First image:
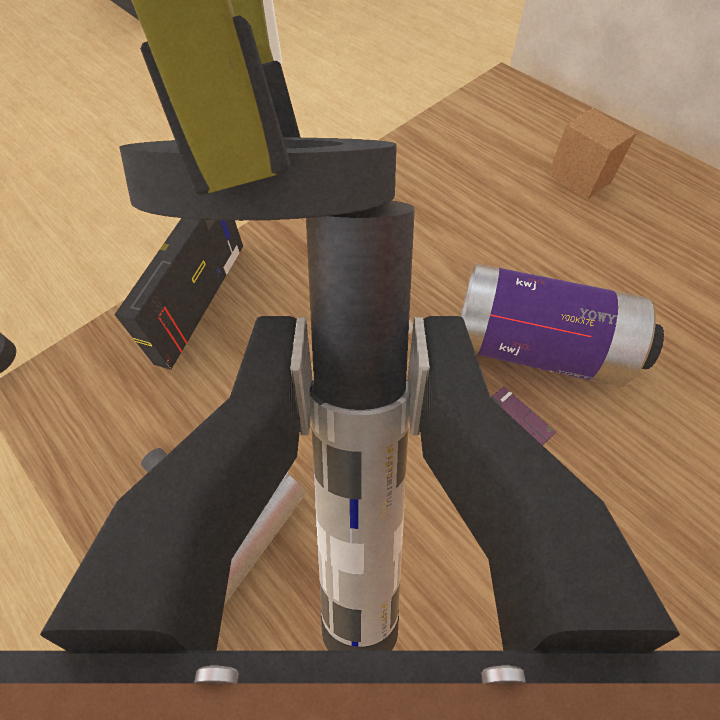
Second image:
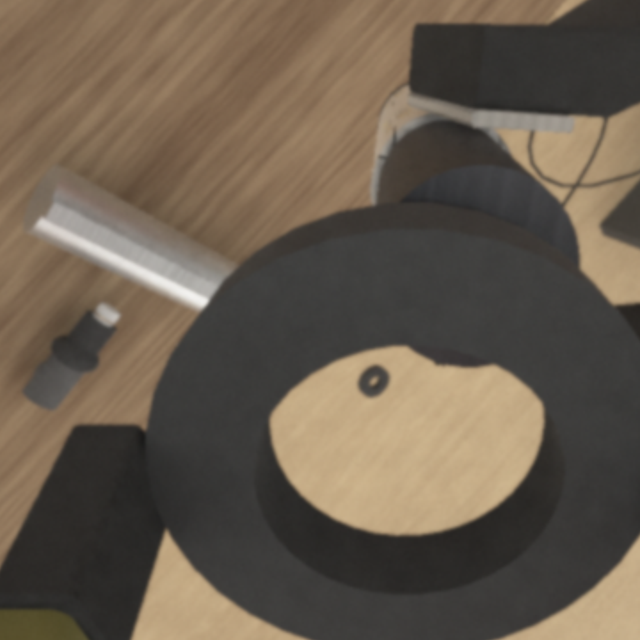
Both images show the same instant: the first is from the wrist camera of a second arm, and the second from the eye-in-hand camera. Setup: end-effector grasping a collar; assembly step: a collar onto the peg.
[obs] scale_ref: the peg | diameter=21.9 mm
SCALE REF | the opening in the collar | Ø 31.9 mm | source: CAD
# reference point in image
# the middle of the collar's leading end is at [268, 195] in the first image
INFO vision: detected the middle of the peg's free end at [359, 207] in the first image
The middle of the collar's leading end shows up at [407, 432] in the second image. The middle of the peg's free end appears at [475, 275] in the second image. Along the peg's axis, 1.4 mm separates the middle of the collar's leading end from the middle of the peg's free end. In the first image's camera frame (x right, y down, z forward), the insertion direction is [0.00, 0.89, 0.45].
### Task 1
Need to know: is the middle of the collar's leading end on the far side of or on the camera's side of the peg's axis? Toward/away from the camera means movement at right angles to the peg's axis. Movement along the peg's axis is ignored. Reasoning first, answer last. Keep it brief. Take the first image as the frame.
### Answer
The first image: leading end at [268, 195], peg at [359, 207]
The second image: leading end at [407, 432], peg at [475, 275]
Let g be the gap along the axis, d the offset away from the first image's camera, and s the offset to the right in the first image
s ≈ -18.6 mm
In the first image it looks 2.3 mm out along the axis: 0.99 g + 0.17 d + 0.02 s = 2.3
In the second image it looks -13.8 mm across the axis (right is positive): -0.92 d + 0.39 s = -13.8
Solving: g = 1.5 mm, d = 7.1 mm
Answer: Far side
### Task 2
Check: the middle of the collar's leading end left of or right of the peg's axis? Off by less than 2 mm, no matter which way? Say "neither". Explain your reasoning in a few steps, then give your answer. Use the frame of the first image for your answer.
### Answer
Leading end at [268, 195], peg at [359, 207]
Gap along the axis ≈ 1.4 mm
Pushed straight on, it lands at [268, 202]
Its miss has a component of 91.1 px left
Scale that way ≈ 4.88 px/mm
Offset = 91.1 / 4.88 = 18.7 mm
Answer: Left
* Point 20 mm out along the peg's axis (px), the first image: [359, 93]
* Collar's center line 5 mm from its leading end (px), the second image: [408, 457]
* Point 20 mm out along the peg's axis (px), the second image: [507, 361]
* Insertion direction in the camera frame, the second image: [-0.03, -0.49, 0.87]
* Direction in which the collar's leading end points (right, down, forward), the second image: [-0.03, -0.49, 0.87]
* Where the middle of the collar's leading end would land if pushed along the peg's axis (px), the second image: [407, 425]
